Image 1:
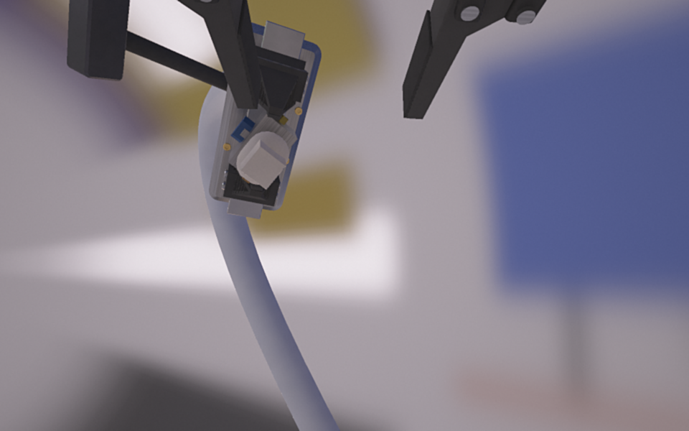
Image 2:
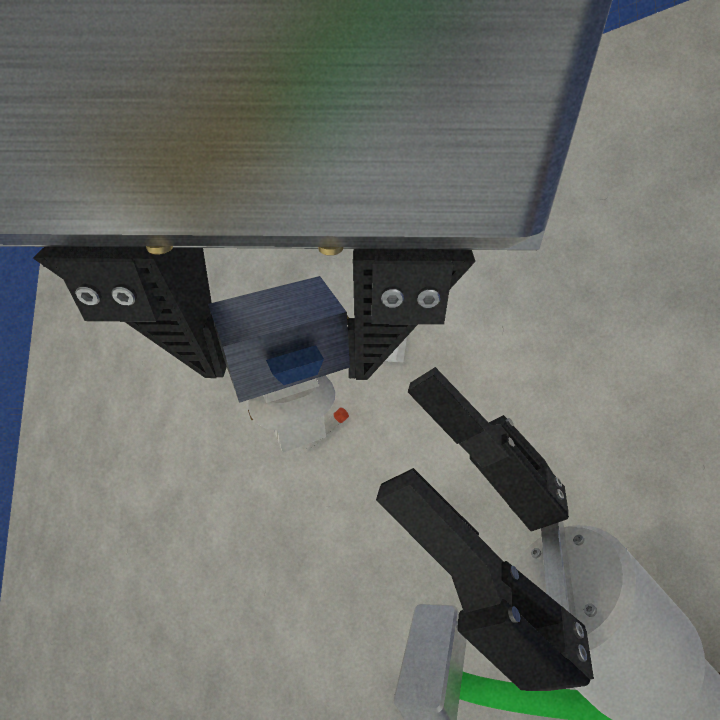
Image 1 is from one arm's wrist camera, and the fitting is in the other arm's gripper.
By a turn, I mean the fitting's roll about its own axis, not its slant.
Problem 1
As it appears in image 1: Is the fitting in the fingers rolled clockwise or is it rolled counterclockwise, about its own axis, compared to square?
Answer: clockwise

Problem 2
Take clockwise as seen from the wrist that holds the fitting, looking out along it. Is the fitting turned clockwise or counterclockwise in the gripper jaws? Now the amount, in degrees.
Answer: counterclockwise, 25°

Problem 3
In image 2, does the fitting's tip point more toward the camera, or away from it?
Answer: away

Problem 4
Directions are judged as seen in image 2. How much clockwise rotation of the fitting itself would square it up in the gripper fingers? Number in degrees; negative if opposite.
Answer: 25
